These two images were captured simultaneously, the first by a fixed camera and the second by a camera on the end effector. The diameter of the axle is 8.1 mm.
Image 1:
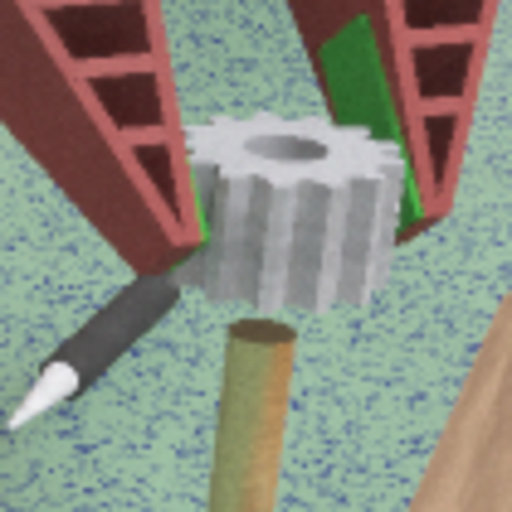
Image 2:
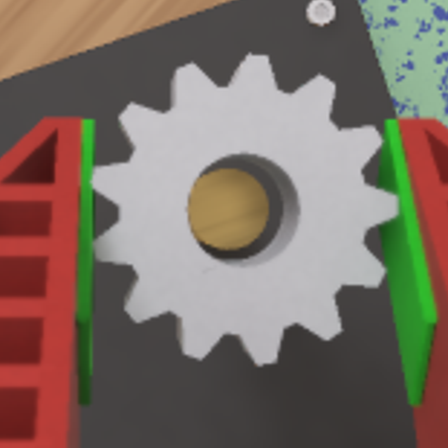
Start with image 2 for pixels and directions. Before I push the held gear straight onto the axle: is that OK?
Yes. It's lined up and straight, so guide it straight on.
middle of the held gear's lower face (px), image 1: [270, 271]
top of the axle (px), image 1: [262, 331]
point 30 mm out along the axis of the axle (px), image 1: [292, 87]
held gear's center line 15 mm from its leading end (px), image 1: [285, 149]
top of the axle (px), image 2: [228, 209]
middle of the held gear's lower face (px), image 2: [232, 209]
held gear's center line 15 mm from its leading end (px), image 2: [243, 210]
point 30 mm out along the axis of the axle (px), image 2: [252, 208]
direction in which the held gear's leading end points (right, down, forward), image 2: [0.00, -0.01, 1.00]
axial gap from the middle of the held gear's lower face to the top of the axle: 8 mm
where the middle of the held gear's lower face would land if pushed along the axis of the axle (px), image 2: [227, 209]
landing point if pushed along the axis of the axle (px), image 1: [263, 330]
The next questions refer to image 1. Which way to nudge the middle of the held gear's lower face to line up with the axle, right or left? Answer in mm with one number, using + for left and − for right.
0
